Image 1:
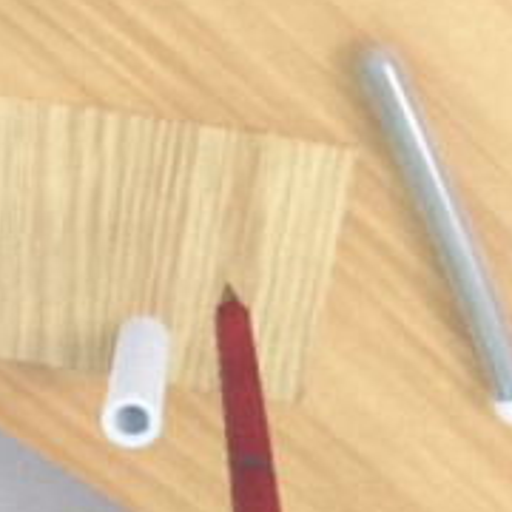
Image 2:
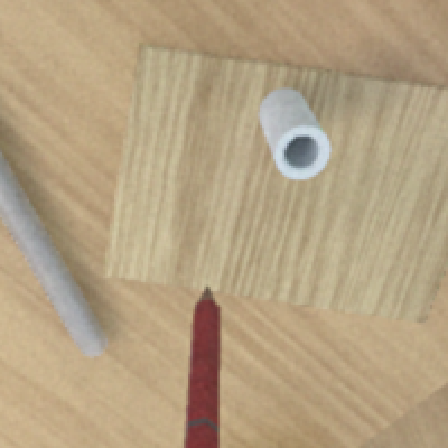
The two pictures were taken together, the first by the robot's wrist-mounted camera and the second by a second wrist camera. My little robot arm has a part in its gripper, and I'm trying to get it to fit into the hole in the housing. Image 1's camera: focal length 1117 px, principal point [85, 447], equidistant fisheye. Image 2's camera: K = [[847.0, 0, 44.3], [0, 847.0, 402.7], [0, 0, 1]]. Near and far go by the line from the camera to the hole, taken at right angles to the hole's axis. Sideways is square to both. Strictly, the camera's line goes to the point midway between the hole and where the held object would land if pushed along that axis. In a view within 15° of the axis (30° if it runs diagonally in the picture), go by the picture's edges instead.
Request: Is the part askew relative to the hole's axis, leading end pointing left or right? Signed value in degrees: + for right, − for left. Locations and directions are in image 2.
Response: 3
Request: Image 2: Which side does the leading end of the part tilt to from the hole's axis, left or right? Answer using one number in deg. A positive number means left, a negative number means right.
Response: -3
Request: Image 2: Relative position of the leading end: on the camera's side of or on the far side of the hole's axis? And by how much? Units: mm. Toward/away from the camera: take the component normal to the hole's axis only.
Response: far side, 27.4 mm
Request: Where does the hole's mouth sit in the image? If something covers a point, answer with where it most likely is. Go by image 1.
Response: [131, 422]
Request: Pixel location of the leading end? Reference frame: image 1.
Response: [227, 283]
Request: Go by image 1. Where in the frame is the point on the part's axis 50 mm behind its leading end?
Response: [243, 407]
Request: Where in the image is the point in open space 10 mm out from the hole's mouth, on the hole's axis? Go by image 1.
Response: [127, 445]
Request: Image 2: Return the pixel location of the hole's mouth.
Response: [302, 153]
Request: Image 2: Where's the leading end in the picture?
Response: [207, 287]
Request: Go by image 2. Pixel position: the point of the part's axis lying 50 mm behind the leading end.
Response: [203, 381]
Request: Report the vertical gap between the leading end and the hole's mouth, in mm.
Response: 1.9 mm
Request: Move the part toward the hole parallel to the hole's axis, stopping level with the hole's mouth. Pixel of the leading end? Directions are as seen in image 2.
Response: [207, 284]
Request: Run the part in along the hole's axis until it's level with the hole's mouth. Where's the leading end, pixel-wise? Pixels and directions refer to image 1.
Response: [227, 280]
